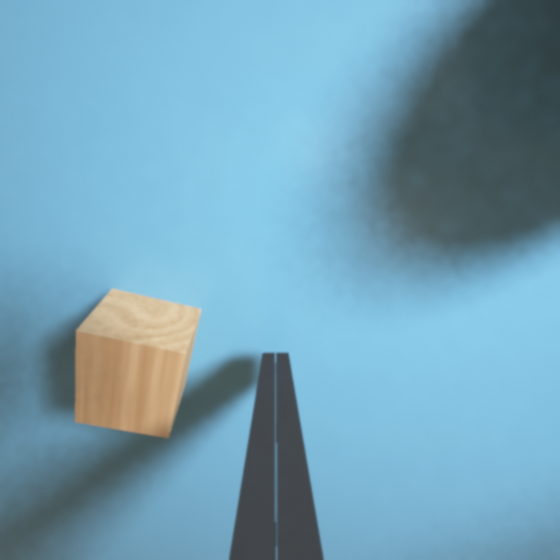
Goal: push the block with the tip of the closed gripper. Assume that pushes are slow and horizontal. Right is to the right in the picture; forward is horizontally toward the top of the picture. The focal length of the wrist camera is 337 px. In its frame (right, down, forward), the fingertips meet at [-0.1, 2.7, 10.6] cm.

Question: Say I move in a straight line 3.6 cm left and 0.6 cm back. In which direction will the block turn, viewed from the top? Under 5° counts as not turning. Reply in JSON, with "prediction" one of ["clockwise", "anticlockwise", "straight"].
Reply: {"prediction": "clockwise"}

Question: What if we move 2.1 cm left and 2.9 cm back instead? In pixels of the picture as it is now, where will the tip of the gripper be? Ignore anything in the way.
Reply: [216, 428]

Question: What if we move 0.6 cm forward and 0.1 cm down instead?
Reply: [276, 349]

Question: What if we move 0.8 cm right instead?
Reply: [300, 365]
